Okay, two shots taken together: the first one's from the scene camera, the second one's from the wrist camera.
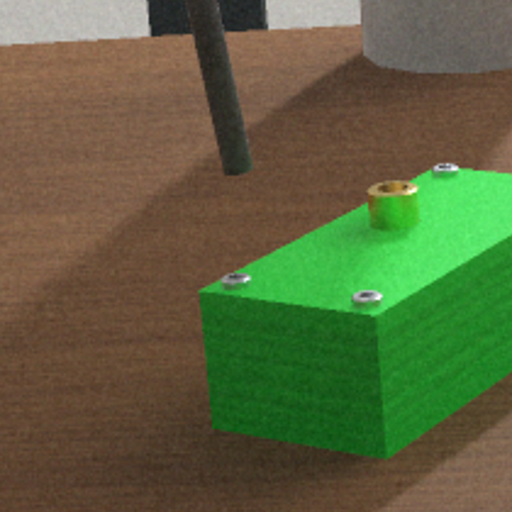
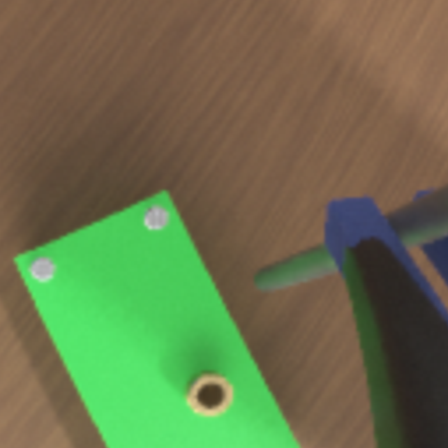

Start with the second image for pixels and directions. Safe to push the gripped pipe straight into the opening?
Not yet. Tilt the gripped pipe's rear end 7.1 deg down in the image, pivoting on its leading end. Move the gripped pipe 13.1 mm left and 30.6 mm down in the image. Then slide it straight in.
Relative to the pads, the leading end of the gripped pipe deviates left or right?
Left
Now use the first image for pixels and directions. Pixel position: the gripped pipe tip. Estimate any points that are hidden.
[238, 170]
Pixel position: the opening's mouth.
[392, 187]
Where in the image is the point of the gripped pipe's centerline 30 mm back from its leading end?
[209, 38]
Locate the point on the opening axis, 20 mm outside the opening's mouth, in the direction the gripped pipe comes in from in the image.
[386, 99]
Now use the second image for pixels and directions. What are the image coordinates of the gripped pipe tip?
[267, 278]
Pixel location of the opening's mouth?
[210, 395]
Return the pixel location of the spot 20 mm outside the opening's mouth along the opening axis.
[222, 410]
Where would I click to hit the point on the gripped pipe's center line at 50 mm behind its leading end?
[323, 259]
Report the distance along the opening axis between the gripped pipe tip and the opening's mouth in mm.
7.9 mm
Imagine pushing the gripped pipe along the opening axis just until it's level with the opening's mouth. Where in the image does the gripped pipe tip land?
[261, 277]
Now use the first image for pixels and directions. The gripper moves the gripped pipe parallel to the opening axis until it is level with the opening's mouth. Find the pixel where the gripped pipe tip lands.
[242, 205]
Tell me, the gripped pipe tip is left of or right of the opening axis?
Left
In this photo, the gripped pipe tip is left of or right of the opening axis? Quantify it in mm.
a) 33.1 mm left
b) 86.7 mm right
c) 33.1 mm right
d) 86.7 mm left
a
